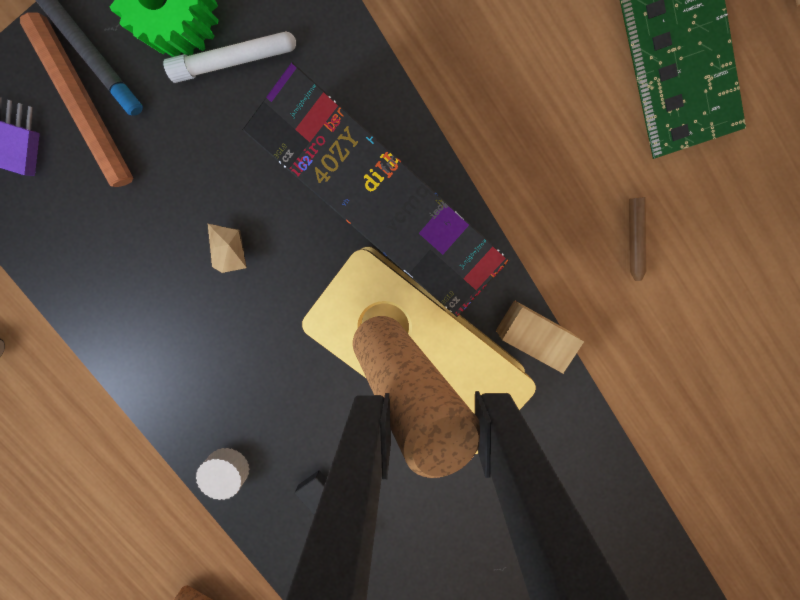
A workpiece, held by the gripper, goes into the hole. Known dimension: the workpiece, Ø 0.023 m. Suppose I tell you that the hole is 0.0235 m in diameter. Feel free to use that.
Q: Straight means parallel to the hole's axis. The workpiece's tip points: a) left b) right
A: a

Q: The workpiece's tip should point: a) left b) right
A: b

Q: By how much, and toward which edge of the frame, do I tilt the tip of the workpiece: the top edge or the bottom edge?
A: 7° toward the bottom edge

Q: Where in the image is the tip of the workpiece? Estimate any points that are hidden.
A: x=378, y=339

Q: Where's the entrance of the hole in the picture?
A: x=384, y=328

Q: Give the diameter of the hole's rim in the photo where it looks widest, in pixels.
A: 49

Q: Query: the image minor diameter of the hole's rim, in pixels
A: 47

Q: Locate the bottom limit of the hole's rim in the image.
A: x=384, y=351

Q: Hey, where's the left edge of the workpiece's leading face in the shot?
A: x=356, y=342

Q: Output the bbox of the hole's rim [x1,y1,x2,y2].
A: [360, 304, 409, 351]

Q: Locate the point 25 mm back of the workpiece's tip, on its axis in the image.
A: x=394, y=364

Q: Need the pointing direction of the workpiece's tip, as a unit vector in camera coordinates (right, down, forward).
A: [-0.31, -0.32, 0.90]

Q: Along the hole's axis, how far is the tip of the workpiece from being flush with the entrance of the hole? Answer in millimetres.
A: Unclear when looking along the axis: about 10 to 32 mm. A side view would help.

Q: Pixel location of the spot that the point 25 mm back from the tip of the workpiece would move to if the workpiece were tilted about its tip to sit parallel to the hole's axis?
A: x=371, y=357

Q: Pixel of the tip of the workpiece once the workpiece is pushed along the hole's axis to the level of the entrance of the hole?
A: x=382, y=327

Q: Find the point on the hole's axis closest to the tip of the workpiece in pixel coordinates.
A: x=380, y=340

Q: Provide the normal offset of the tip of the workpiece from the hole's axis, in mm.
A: 1.1
